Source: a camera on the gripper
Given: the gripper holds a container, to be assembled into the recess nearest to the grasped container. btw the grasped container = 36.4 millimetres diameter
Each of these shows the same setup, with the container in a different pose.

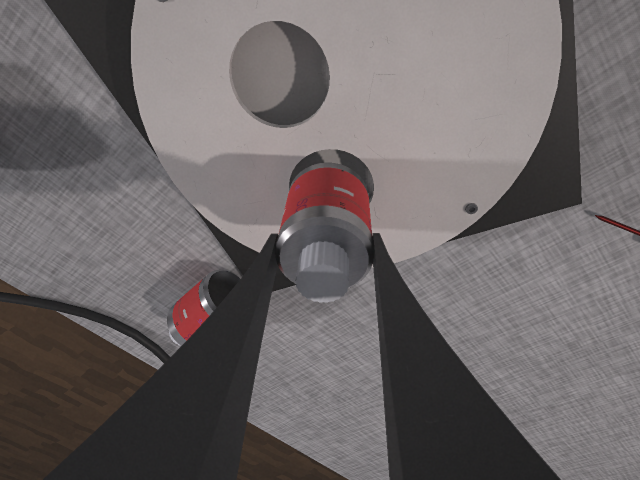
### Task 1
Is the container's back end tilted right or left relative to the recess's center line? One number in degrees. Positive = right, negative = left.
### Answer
0

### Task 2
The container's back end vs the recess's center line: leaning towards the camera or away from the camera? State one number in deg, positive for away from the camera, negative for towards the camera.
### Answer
1

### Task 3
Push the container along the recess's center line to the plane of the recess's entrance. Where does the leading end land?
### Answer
(328, 193)

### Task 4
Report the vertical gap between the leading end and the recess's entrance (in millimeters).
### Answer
2.8

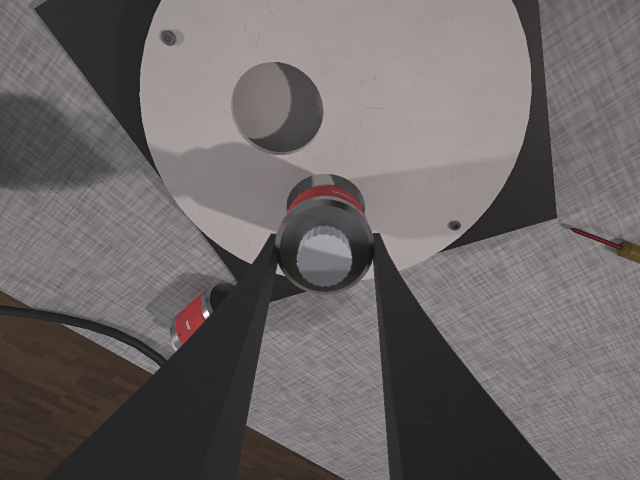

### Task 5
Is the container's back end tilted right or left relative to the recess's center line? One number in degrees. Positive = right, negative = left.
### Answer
0

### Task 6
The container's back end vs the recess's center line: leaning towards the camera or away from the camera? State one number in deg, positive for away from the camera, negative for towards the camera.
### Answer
-21

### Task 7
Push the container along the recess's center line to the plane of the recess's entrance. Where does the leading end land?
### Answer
(325, 210)

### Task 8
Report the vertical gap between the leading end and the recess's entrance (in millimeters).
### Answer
10.8

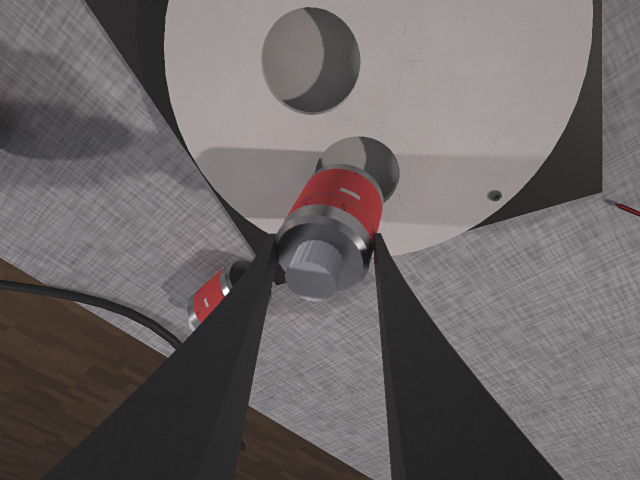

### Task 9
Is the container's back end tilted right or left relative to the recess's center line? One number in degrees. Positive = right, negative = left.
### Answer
-11

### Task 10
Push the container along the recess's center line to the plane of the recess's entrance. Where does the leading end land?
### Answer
(344, 188)

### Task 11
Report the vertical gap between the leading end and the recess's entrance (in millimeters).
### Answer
9.3
